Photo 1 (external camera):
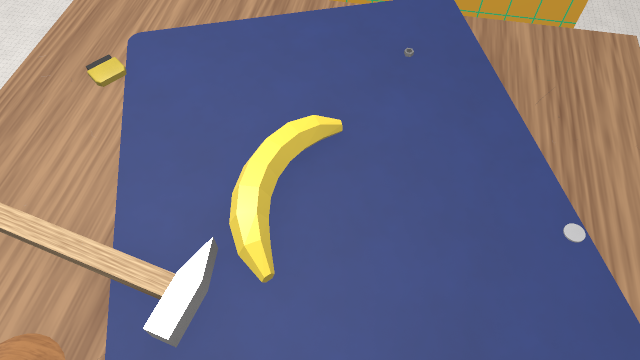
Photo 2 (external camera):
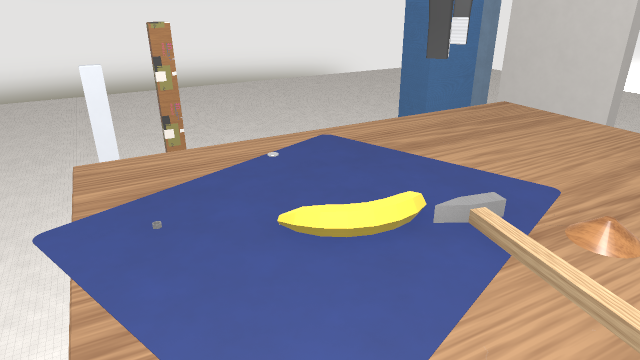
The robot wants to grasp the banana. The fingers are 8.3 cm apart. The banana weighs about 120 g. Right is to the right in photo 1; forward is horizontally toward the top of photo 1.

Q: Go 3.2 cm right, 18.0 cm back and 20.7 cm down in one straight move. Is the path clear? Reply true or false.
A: false
